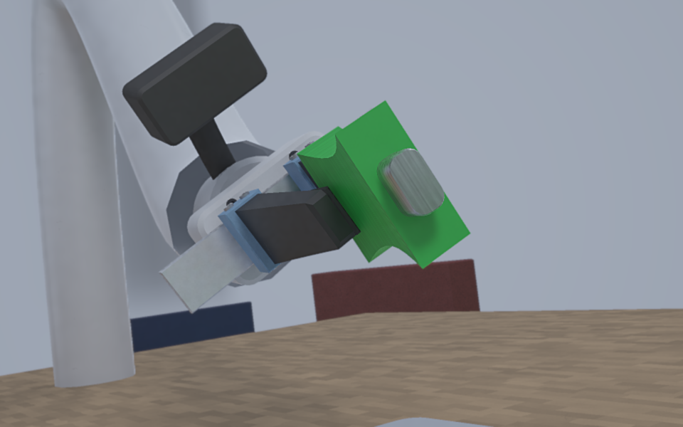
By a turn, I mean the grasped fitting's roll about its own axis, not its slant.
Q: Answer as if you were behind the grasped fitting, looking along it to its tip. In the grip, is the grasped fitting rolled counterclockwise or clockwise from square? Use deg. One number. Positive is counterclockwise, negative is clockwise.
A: 4
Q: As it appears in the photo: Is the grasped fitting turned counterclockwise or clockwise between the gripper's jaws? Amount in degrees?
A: Clockwise, 4°
